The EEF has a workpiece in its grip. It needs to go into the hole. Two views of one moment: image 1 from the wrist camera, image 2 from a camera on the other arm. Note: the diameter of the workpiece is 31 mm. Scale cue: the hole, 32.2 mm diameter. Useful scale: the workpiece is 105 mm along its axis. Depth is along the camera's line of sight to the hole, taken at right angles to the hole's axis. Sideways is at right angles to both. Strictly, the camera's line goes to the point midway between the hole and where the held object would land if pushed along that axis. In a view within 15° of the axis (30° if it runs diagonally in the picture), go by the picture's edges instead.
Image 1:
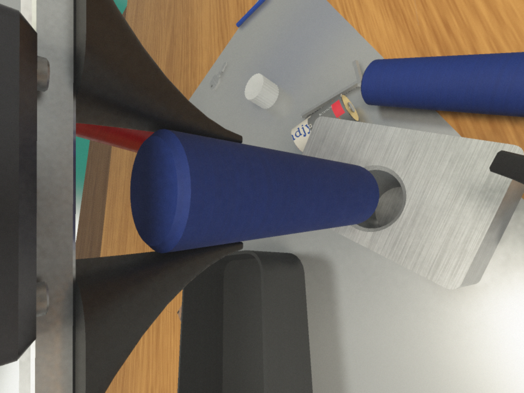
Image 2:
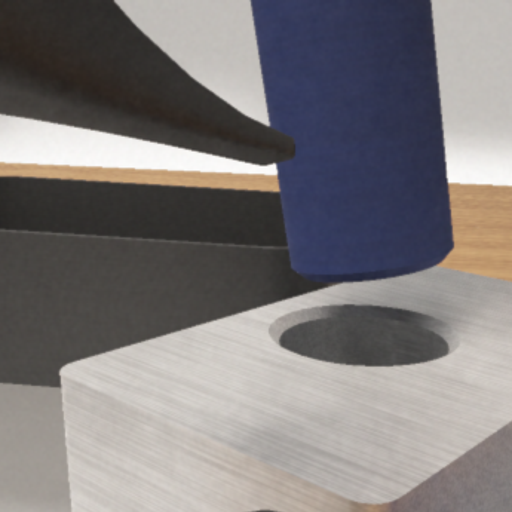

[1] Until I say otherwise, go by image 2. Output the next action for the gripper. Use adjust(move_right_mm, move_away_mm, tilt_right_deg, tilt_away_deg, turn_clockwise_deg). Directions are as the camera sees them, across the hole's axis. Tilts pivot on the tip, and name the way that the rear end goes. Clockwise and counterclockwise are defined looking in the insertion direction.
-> adjust(-1.0, -4.9, 10, -2, 0)
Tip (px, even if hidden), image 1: (350, 194)
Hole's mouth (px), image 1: (369, 198)
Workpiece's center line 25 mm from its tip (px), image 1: (324, 194)
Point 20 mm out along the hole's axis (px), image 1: (352, 190)
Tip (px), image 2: (373, 265)
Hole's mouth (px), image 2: (364, 332)
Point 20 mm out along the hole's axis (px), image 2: (370, 227)
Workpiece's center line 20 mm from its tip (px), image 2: (360, 158)
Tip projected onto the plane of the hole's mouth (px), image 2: (370, 324)
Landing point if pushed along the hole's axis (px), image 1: (360, 198)
